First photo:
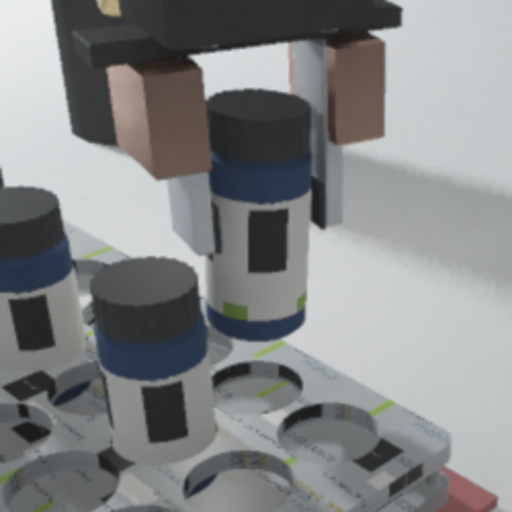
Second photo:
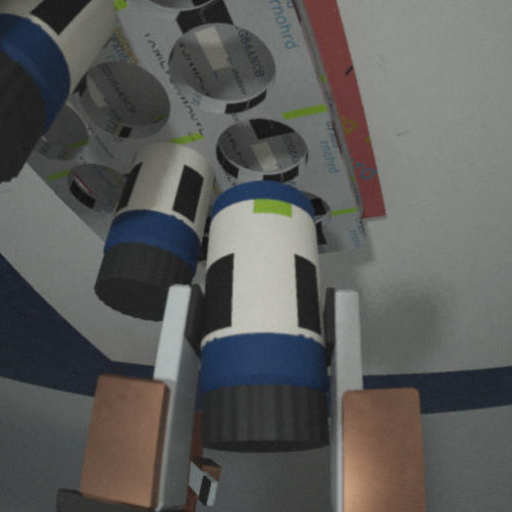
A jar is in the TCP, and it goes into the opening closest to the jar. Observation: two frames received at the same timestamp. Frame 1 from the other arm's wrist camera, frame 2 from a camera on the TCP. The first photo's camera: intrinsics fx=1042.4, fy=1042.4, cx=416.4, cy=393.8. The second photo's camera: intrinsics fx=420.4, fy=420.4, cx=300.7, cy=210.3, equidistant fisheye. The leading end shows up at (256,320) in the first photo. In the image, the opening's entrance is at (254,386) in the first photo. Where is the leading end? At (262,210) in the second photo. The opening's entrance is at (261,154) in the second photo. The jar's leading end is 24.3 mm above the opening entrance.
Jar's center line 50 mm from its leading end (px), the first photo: (258,169)
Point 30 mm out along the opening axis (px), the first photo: (248,307)
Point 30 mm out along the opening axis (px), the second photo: (253,224)
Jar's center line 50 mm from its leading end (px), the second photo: (263,370)
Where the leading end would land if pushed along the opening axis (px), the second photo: (268,154)
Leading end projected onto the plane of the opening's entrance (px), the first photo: (260,384)
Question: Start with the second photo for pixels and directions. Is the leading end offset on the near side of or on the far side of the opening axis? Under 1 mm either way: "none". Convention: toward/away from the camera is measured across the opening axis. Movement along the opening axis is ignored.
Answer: none
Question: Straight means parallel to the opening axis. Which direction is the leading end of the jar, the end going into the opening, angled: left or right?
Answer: left
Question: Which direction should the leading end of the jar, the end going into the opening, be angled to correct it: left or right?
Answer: right
